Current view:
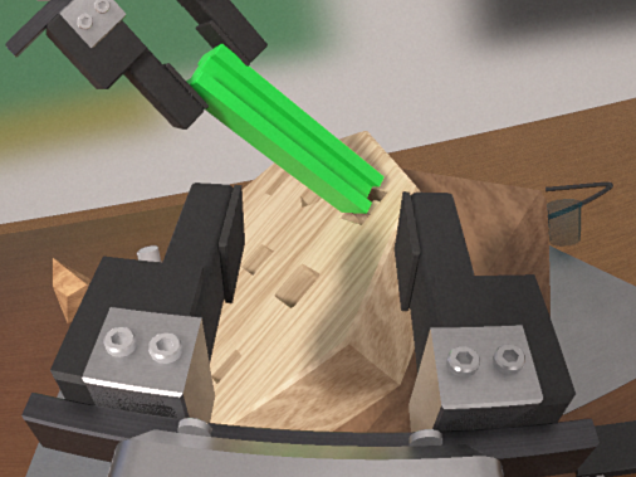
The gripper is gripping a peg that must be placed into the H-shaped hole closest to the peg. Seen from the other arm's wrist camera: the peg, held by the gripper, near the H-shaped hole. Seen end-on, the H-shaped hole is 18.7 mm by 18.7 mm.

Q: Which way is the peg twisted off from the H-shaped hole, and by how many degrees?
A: Counterclockwise, 10°
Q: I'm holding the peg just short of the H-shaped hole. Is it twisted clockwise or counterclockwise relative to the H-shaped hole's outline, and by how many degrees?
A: Counterclockwise, 10 degrees.
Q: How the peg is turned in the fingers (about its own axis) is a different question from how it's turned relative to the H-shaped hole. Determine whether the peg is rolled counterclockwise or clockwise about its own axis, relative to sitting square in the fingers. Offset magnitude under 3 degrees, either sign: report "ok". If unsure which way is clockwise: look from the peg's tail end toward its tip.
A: counterclockwise
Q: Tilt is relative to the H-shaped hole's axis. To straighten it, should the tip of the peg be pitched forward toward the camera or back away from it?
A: The tip should be pitched forward toward the camera.
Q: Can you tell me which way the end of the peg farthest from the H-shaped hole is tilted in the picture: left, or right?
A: Left
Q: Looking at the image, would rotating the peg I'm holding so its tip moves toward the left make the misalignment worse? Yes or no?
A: No
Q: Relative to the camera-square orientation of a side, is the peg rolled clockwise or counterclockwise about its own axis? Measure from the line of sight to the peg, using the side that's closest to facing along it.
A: counterclockwise
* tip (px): (363, 195)
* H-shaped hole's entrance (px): (363, 204)
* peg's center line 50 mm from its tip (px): (279, 130)
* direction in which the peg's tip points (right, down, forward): [0.72, 0.59, 0.36]
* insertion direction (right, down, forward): [0.63, 0.70, 0.33]
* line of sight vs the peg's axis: 59 degrees
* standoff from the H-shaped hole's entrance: 4.0 mm
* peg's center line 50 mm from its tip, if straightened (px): (290, 115)
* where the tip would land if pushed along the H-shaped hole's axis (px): (368, 201)
